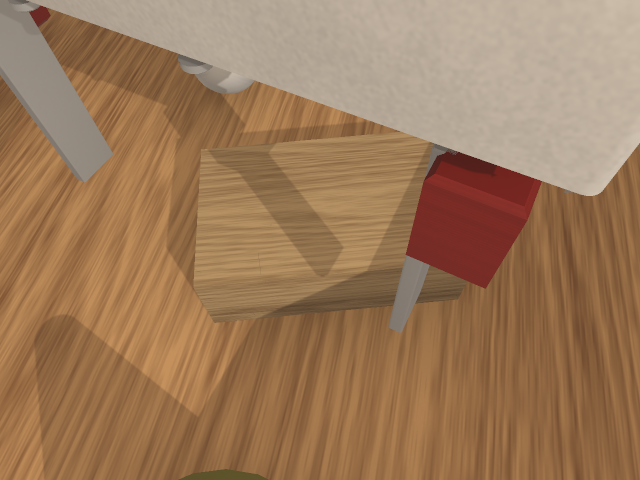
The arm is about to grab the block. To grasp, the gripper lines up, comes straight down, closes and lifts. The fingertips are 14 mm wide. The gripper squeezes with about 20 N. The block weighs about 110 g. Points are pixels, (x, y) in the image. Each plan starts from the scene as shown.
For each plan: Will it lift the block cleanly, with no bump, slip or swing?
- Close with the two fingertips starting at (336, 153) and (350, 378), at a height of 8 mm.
Yes
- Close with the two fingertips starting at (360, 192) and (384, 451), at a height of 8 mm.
No
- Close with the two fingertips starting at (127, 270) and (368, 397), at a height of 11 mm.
No
